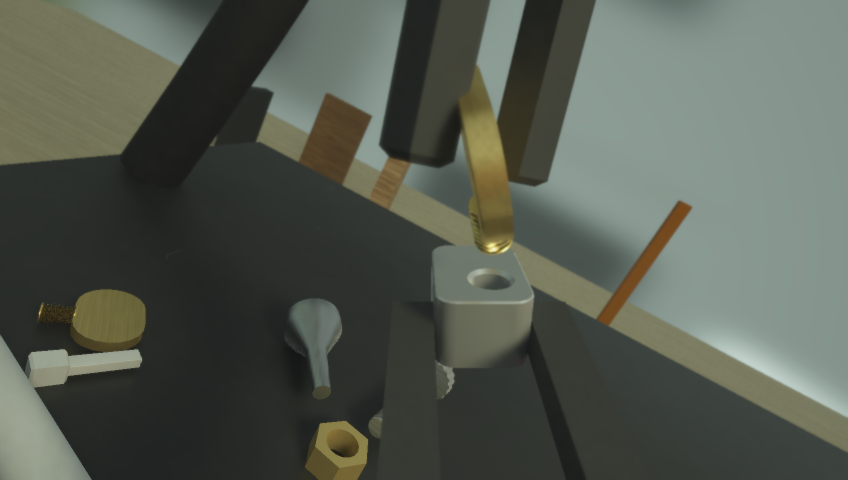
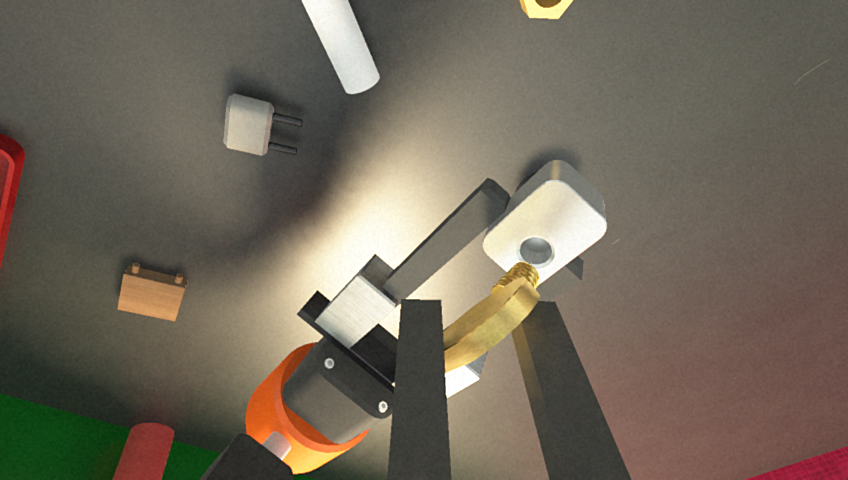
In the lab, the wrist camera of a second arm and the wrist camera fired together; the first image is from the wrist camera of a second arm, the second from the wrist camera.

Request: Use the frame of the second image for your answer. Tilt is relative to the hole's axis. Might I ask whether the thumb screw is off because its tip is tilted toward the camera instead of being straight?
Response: Yes
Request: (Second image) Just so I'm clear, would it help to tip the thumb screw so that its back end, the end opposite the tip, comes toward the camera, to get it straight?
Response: Yes
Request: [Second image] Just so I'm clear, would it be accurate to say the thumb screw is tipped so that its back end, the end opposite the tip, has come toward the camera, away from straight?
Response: No
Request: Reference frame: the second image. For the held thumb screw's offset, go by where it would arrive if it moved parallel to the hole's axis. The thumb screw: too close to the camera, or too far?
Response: Too far
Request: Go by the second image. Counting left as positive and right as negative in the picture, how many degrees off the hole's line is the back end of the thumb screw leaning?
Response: 23.3°
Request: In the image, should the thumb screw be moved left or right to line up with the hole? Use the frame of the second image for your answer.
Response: Right
